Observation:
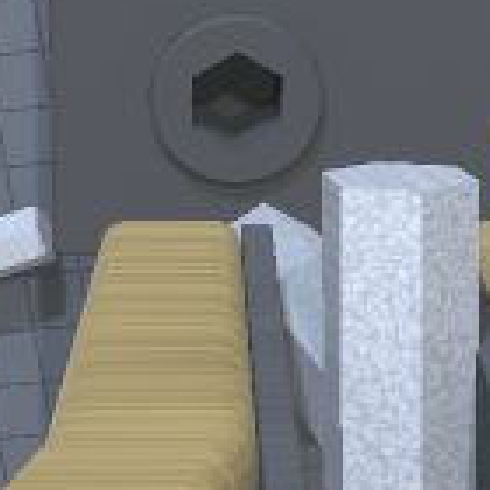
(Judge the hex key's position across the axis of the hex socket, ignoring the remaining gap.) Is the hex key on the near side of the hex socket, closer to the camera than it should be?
No

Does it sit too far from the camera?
Yes.

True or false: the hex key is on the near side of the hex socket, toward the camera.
False

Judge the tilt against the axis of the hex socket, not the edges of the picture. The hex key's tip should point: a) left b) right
b

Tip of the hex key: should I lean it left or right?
Right.

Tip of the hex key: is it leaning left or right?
Left.

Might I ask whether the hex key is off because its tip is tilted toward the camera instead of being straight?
No

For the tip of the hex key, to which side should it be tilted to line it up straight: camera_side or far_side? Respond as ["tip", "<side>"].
["tip", "camera_side"]

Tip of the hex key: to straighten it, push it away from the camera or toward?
Toward
